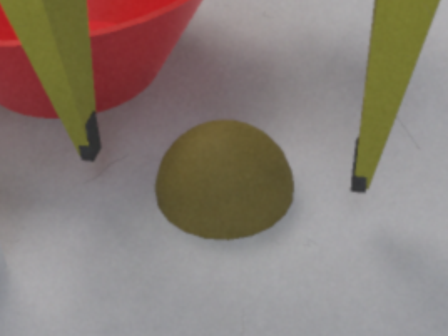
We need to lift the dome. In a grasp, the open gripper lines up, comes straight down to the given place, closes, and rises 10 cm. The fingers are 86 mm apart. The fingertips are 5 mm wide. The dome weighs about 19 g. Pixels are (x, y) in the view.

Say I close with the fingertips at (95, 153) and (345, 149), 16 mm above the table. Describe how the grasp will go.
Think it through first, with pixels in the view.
Way in: clear.
The fingers overlap it by 9 mm from their tips.
They meet a corner or a slope.
That's too steep for friction to hold.
Answer: It slips out of the fingers as they lift.
